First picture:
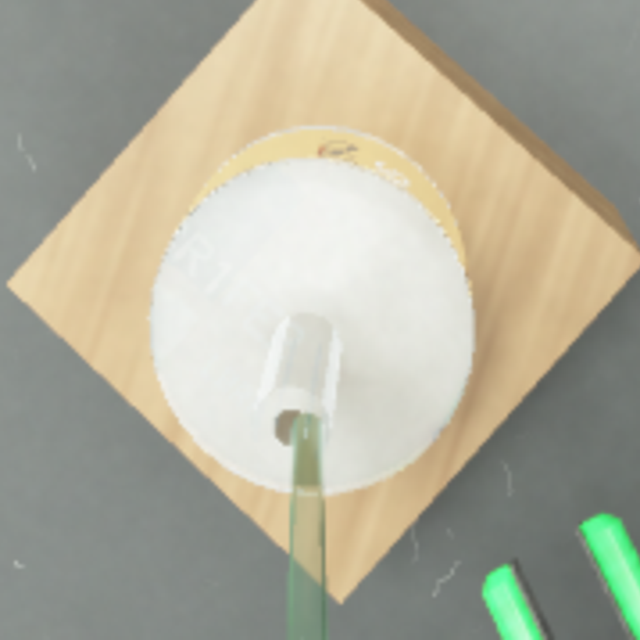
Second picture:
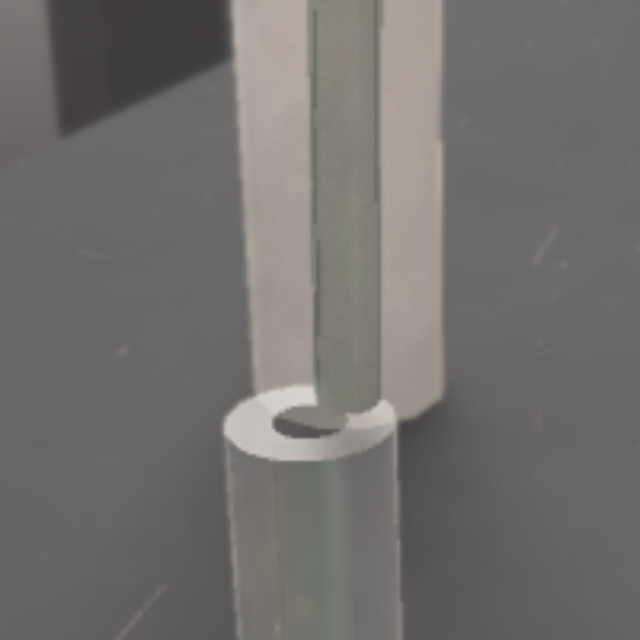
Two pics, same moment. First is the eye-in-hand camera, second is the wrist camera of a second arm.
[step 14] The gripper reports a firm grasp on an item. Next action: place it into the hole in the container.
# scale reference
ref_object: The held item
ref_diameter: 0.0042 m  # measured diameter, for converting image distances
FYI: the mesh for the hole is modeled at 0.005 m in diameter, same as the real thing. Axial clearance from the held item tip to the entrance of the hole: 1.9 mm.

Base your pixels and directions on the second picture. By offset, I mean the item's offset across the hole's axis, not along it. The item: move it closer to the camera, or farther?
Farther

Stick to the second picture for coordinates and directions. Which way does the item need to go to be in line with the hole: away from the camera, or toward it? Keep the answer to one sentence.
It needs to go away from the camera.

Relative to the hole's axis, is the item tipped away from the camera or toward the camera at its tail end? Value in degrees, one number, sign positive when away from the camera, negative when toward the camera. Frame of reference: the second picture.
-5

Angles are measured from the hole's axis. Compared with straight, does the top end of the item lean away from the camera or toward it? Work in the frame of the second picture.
toward

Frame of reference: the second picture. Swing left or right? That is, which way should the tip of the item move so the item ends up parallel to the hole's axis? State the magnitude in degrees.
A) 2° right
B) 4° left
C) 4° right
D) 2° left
A

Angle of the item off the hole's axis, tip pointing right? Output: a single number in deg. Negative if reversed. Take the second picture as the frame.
-2
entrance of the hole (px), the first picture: (290,427)
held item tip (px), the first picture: (307,427)
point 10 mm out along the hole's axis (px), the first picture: (284,459)
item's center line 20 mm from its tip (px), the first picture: (307,503)
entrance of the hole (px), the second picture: (310,421)
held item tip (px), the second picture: (347,398)
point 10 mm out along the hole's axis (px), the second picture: (303,277)
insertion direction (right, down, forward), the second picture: [0.00, 0.93, 0.37]
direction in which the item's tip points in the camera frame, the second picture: [-0.04, 0.90, 0.44]
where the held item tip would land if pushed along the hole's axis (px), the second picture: (348,424)
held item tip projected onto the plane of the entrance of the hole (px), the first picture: (308,422)
